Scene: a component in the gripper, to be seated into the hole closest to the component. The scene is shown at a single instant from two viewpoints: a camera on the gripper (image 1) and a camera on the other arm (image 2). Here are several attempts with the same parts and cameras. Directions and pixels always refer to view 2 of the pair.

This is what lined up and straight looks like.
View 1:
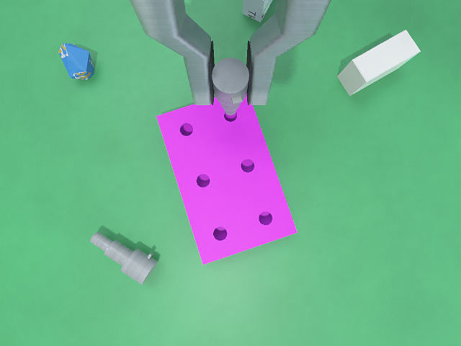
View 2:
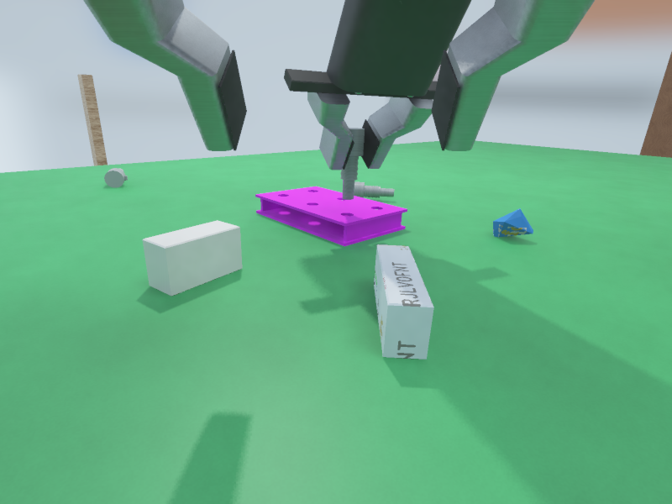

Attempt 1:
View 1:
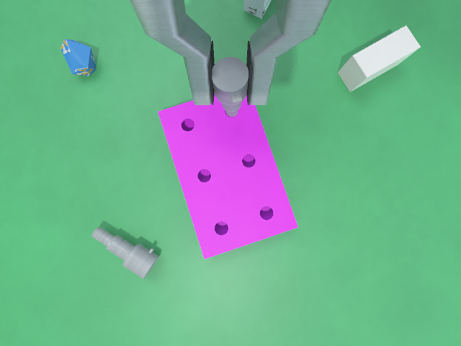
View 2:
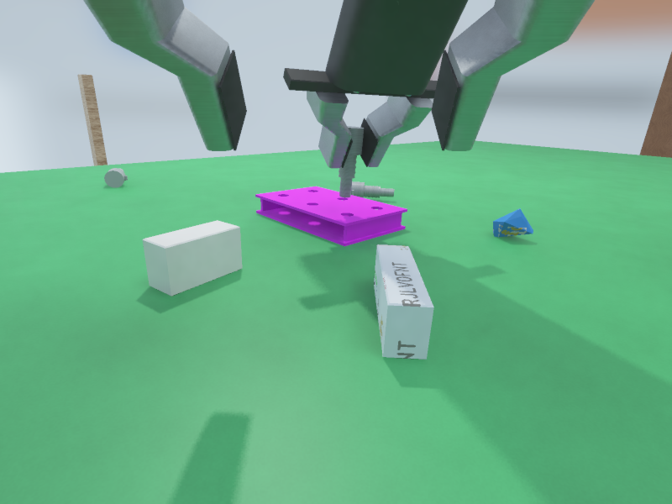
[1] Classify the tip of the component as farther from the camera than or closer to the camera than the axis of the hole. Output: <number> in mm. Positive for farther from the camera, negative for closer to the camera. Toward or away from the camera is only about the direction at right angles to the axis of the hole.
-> 3.8
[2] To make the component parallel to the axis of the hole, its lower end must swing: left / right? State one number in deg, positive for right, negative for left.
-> 2
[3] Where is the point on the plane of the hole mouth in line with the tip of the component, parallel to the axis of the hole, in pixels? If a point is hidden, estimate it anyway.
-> [344, 212]
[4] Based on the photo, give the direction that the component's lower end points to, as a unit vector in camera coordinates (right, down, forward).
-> [-0.08, 0.92, 0.38]

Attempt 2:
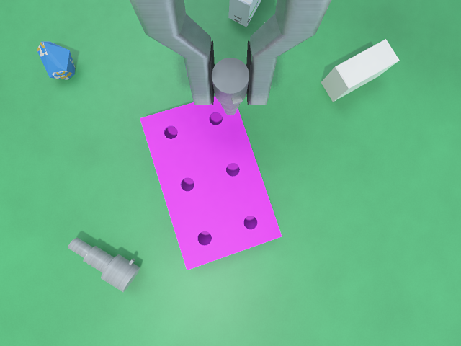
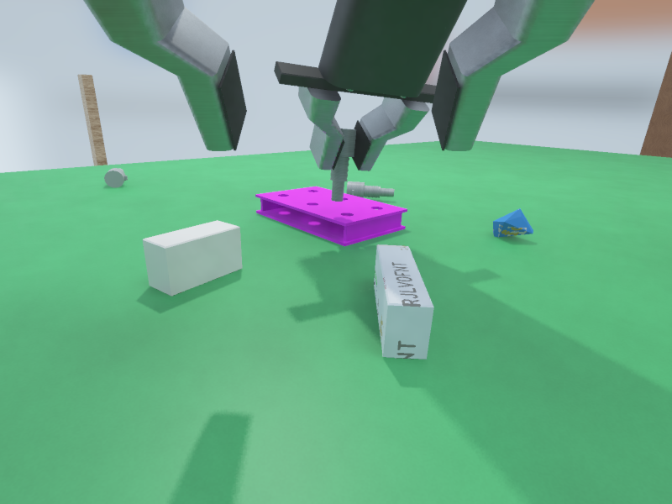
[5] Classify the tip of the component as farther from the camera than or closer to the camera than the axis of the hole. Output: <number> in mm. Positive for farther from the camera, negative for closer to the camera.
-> -6.6
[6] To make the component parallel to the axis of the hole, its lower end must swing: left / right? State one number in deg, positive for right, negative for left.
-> 2
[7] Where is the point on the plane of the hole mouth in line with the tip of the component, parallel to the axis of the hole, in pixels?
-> [336, 216]
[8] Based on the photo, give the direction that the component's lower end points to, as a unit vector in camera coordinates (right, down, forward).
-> [-0.08, 0.94, 0.33]

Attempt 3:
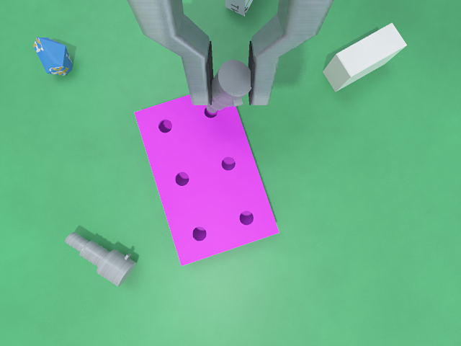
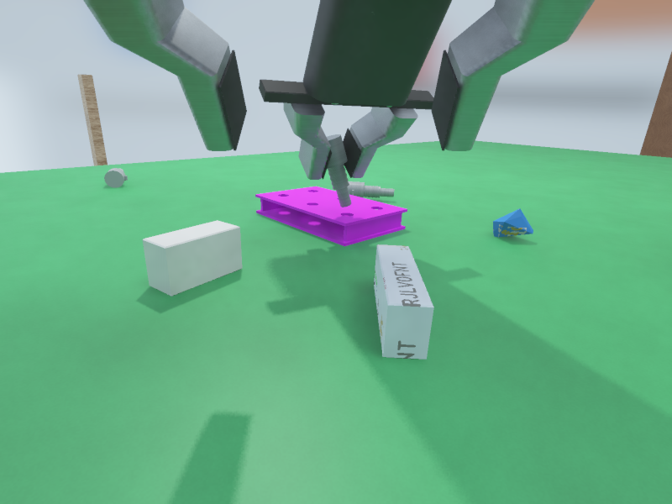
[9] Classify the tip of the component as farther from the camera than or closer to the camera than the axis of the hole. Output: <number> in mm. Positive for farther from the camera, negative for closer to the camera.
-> -1.1
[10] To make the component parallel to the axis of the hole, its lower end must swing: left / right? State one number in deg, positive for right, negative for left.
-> -17
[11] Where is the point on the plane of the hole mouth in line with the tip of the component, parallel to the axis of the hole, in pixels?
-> [345, 214]
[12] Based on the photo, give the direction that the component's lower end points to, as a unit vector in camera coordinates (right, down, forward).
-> [0.26, 0.86, 0.43]
